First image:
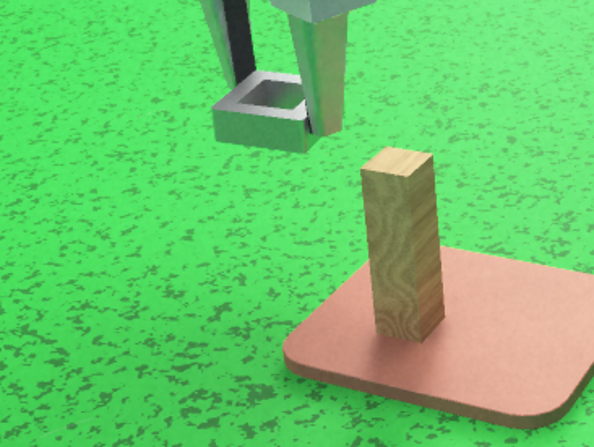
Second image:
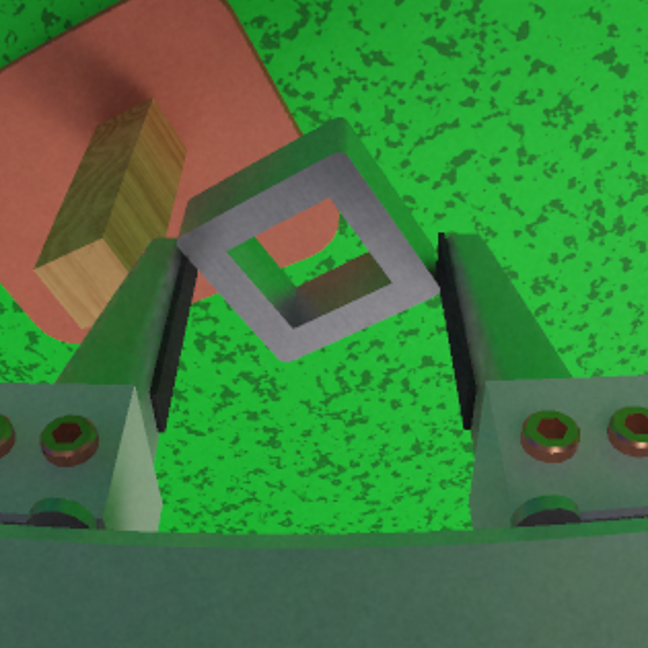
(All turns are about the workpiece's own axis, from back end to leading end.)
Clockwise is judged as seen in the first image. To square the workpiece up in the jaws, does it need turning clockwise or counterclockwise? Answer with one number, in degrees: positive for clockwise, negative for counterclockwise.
31
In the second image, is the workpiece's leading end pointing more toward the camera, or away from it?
Away
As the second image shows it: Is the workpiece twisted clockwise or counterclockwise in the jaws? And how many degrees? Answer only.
Counterclockwise, 31 degrees
